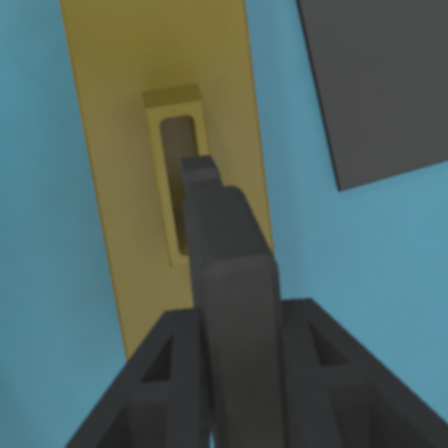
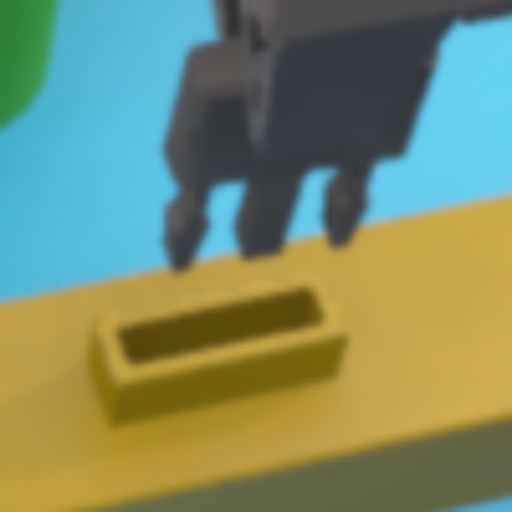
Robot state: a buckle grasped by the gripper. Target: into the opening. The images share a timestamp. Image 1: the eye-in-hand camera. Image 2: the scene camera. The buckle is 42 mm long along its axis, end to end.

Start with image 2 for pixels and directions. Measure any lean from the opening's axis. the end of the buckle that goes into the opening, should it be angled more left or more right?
right

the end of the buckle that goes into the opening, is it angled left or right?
left

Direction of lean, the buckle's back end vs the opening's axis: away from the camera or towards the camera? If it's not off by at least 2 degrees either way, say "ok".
ok

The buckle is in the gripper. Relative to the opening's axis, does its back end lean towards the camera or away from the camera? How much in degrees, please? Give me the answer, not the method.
0 degrees

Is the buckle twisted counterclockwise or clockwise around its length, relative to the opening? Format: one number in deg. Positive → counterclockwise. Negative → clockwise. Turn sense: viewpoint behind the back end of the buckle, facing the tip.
-3

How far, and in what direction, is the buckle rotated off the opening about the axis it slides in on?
3 degrees clockwise

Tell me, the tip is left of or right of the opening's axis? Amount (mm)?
Right, 2.1 mm

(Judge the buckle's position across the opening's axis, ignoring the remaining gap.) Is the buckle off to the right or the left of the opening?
It's off to the right.
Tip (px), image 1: [202, 226]
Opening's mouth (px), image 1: [186, 187]
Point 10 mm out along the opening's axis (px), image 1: [191, 211]
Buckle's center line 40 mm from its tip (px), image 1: [248, 380]
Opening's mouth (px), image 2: [221, 326]
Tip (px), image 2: [255, 244]
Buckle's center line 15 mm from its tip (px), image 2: [276, 177]
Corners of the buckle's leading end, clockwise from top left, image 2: [161, 241], [338, 214], [350, 247], [171, 274]
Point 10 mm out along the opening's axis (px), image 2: [230, 283]
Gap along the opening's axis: 19.6 mm
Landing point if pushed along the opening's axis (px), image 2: [237, 329]
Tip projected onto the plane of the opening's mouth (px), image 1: [190, 176]

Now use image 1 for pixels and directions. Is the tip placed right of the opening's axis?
Yes

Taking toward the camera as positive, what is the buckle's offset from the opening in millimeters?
1.8 mm

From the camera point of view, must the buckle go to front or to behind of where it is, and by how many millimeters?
To behind, 1.8 mm
